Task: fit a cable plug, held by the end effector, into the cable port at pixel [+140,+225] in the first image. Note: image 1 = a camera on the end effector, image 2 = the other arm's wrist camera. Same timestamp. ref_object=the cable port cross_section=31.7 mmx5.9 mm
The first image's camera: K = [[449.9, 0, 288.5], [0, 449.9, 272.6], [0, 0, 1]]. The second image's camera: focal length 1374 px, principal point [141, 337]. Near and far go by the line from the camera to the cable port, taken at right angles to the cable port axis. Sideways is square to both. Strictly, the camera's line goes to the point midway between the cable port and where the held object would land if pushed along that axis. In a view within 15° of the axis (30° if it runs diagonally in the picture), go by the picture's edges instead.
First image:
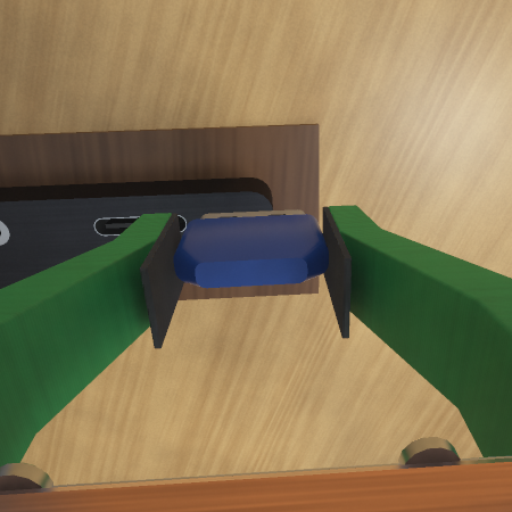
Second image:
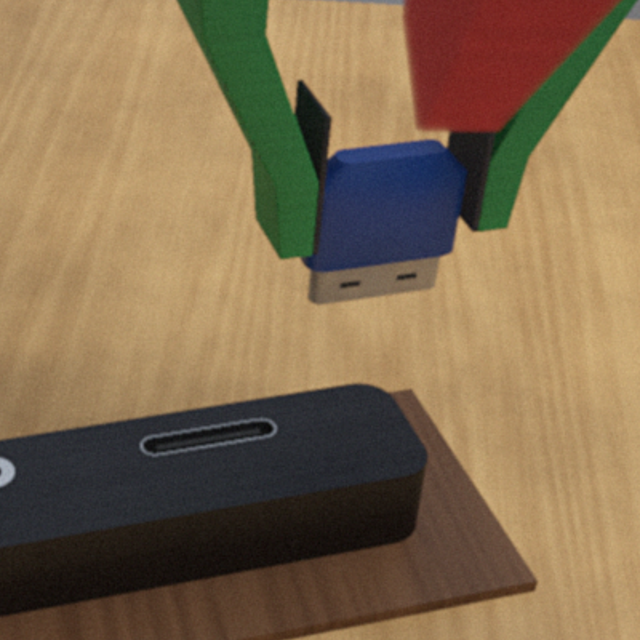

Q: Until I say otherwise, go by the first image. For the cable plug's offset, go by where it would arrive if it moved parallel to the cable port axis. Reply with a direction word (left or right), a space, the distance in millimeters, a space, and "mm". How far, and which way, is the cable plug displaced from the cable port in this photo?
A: right 31.5 mm
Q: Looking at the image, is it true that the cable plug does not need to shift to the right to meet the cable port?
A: Yes
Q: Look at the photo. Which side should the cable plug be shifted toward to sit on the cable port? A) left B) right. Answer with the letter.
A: A
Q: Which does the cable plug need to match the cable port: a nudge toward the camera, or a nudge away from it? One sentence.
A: It needs a nudge away from the camera.
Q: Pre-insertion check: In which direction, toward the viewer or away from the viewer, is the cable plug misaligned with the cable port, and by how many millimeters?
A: Toward the viewer, 27.6 mm
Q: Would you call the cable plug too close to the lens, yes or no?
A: Yes
